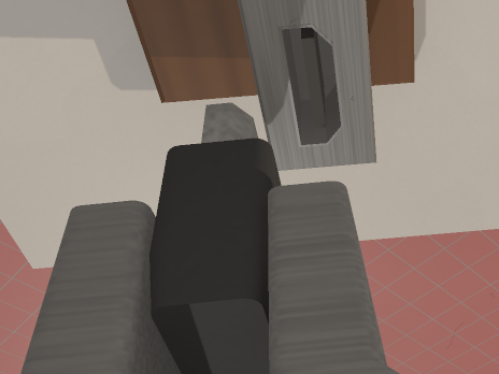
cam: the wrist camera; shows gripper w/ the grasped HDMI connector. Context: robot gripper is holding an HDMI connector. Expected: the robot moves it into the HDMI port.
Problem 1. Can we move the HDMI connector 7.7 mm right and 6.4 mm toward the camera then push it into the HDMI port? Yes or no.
Yes. It's already straight, so go ahead.
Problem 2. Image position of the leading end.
x=242, y=155
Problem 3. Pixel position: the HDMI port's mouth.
x=314, y=89
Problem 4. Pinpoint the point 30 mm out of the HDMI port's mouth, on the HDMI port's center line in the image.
x=320, y=294
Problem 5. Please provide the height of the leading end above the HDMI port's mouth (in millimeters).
4.1 mm
